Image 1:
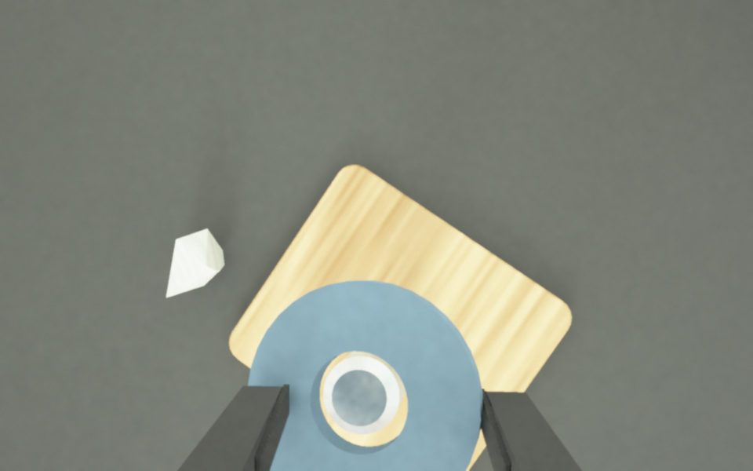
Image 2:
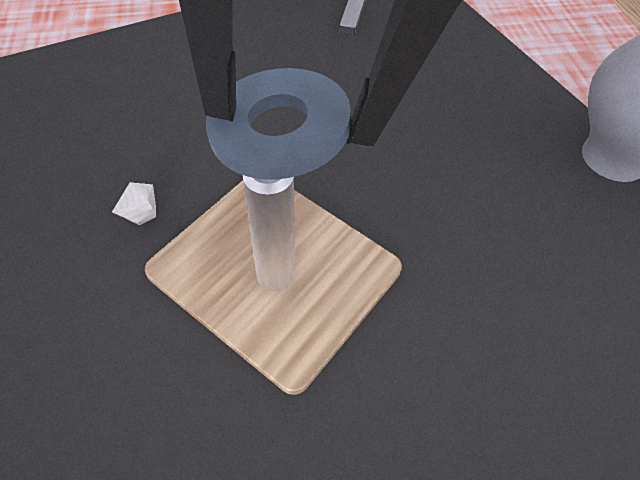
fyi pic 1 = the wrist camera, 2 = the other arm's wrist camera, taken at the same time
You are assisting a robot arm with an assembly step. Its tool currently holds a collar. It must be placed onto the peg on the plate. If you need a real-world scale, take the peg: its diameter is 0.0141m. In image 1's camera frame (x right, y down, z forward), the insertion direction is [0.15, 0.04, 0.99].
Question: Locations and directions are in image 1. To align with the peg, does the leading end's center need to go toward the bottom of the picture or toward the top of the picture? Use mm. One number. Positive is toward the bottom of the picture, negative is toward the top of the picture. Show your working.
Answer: Leading end at (365, 396), peg at (359, 397)
Gap along the axis ≈ 13.1 mm
Pushed straight on, it lands at (377, 379)
Its miss has a component of 18.8 px toward the top of the picture
Scale that way ≈ 5.67 px/mm
Offset = 18.8 / 5.67 = 3.3 mm
Final answer: 3.3
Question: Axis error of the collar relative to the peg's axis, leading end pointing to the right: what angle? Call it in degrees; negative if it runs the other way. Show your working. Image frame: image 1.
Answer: Leading end at (365, 396)
10 mm back along its center line: (345, 412)
If it were straight, that would be at (353, 413)
The difference has a component of 8.2 px to the left
At about 7.04 px/mm, that's 8.2 / 7.04 = 1.2 mm
Its back end leans asin(1.2 / 10) = 7° that way, so its leading end points to the right
Final answer: 7
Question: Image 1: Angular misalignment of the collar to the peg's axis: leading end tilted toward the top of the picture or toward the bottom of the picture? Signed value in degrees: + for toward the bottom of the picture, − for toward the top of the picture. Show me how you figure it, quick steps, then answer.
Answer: Leading end at (365, 396)
10 mm back along its center line: (345, 412)
If it were straight, that would be at (353, 413)
The difference has a component of 0.5 px toward the top of the picture
At about 7.24 px/mm, that's 0.5 / 7.24 = 0.1 mm
Its back end leans asin(0.1 / 10) = 1° that way, so its leading end points toward the bottom of the picture
Final answer: 1
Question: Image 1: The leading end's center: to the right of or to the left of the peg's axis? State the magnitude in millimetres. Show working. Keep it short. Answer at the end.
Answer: Leading end at (365, 396), peg at (359, 397)
Gap along the axis ≈ 13.1 mm
Pushed straight on, it lands at (377, 379)
Its miss has a component of 18.8 px to the right
Scale that way ≈ 5.55 px/mm
Offset = 18.8 / 5.55 = 3.4 mm
Final answer: Right, 3.4 mm
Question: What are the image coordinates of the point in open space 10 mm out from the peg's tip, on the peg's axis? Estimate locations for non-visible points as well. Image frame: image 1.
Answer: (348, 412)
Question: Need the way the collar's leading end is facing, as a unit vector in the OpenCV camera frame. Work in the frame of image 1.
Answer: [0.26, 0.04, 0.96]
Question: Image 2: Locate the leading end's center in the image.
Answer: (280, 126)
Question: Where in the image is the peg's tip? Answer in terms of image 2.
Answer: (267, 169)
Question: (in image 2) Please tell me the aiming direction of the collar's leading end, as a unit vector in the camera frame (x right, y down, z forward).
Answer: [0.08, 0.57, 0.82]
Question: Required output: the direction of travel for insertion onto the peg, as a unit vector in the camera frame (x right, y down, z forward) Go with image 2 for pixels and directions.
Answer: [-0.03, 0.56, 0.83]
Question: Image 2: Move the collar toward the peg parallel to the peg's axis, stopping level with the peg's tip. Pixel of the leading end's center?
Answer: (281, 161)
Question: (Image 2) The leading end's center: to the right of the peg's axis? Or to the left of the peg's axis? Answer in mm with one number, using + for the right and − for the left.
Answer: 3.9
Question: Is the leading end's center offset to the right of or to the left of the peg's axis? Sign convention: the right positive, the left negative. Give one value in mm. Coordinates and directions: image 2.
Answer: 3.9
